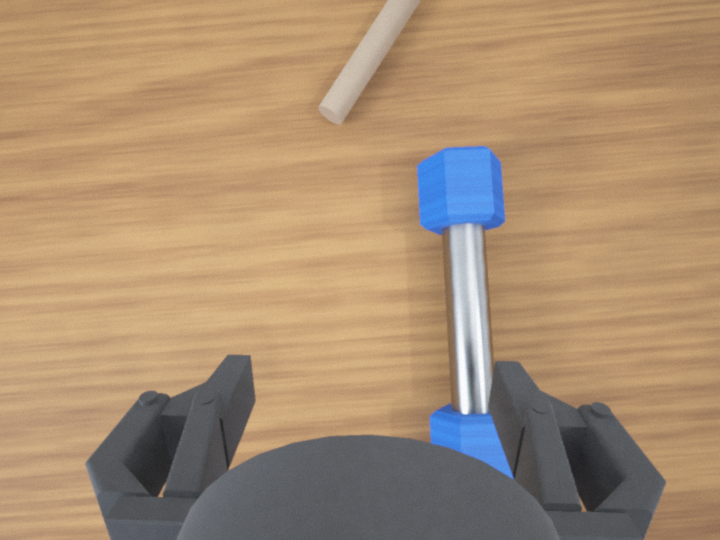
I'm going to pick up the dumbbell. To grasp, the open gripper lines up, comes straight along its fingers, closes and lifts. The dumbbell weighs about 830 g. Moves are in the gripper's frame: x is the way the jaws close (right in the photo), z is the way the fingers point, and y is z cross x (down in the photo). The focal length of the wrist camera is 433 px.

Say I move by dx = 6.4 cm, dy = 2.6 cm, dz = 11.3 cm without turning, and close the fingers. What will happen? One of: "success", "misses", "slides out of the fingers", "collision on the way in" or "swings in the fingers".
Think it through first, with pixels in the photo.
Open fingertips: [417, 296] and [550, 299]
Their height above the table: 1.2 cm
Way in: clear.
The fingers overlap it by 2.9 cm from their tips.
Width at the pads: 2.4 cm
Once gripped, the pads press on it head-on.
Weight: about 830 g
Center of mass: [468, 316]
The pads can hold that.
Answer: success
